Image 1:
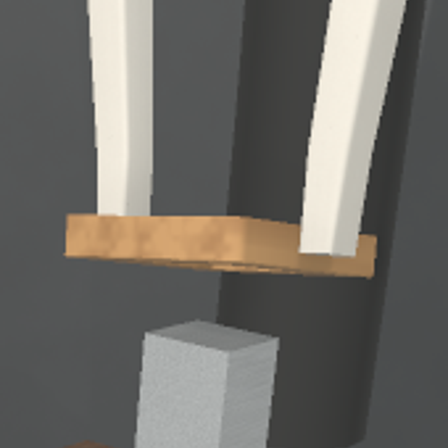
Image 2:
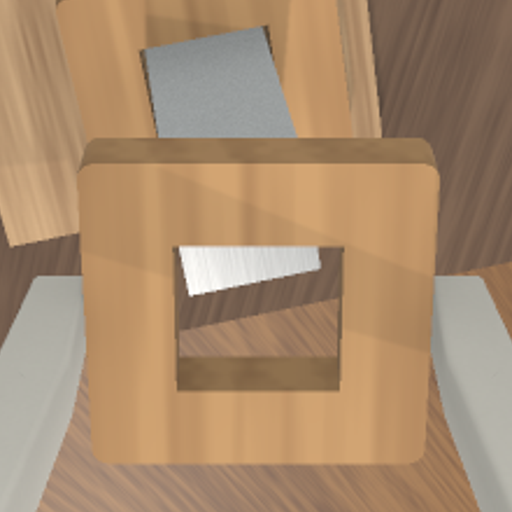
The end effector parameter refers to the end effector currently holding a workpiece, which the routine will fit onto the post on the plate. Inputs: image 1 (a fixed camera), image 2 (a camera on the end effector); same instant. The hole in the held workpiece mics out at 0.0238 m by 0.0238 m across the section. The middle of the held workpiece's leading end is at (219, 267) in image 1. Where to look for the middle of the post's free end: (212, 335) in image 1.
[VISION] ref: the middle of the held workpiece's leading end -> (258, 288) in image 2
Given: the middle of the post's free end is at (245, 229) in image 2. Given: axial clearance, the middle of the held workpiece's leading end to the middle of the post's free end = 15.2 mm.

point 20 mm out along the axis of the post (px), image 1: (221, 245)
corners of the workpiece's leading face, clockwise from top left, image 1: (60, 256), (238, 262), (377, 277), (205, 270)
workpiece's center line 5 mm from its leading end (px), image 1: (221, 243)
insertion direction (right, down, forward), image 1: [-0.08, 0.93, 0.35]
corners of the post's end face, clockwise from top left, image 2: (166, 187), (304, 159), (320, 268), (189, 296)
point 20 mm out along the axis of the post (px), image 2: (264, 311)
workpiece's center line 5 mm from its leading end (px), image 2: (258, 306)
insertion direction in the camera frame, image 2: [-0.15, -0.50, 0.86]
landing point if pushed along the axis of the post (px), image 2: (244, 227)
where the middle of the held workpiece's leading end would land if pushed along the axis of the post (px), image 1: (212, 335)
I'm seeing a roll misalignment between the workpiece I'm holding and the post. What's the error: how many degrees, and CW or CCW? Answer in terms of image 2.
9° CW
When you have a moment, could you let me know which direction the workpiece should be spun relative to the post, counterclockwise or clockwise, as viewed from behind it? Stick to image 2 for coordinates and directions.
Counterclockwise
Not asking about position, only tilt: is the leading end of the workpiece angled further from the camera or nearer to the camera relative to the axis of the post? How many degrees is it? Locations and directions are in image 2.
further, 9°
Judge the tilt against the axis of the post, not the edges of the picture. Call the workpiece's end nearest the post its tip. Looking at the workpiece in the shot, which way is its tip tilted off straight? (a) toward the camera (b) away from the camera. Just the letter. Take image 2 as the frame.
b
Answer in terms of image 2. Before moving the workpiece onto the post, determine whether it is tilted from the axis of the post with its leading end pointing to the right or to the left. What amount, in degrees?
right, 7°
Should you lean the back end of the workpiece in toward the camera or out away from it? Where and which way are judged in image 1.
toward
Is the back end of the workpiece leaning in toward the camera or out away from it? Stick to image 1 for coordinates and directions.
away
